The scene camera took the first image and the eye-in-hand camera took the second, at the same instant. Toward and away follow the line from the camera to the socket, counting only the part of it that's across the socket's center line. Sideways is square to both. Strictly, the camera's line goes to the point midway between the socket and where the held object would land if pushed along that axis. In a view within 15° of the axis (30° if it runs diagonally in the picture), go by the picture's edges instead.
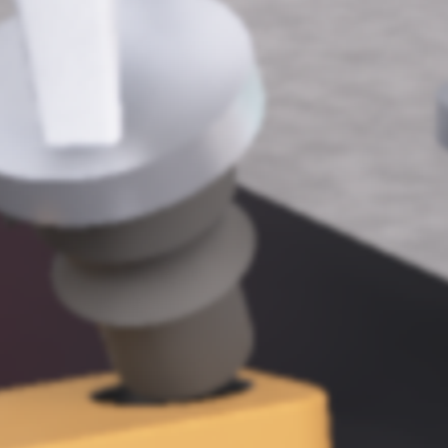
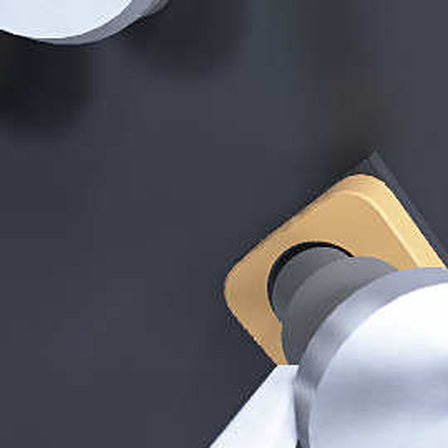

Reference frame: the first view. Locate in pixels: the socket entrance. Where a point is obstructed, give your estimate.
(171, 390)
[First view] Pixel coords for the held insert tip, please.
(184, 353)
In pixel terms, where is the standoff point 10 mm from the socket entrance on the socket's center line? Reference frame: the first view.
(167, 341)
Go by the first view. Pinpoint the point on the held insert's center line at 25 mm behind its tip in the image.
(154, 259)
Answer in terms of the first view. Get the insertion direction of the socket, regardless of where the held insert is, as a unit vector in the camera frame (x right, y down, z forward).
[0.05, 0.97, 0.25]
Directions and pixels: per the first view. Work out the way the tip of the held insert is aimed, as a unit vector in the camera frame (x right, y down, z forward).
[0.11, 0.67, 0.74]
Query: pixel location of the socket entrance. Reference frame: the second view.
(319, 293)
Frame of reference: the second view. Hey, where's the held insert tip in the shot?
(316, 291)
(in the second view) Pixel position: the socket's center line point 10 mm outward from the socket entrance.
(312, 304)
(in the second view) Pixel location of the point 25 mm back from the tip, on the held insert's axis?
(349, 324)
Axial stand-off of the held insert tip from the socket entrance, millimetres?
7.6 mm
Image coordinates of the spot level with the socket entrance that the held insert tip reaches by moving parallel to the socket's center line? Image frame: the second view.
(321, 283)
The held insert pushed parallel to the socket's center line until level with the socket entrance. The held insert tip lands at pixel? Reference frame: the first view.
(187, 390)
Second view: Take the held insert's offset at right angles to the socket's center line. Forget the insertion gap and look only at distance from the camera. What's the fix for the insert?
Move it away from the camera.
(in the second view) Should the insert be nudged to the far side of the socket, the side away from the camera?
Yes
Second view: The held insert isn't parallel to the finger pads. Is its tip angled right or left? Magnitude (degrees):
27° left
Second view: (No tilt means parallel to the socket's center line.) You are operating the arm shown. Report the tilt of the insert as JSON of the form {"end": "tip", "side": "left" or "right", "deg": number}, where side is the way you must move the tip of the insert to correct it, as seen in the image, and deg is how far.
{"end": "tip", "side": "right", "deg": 30}
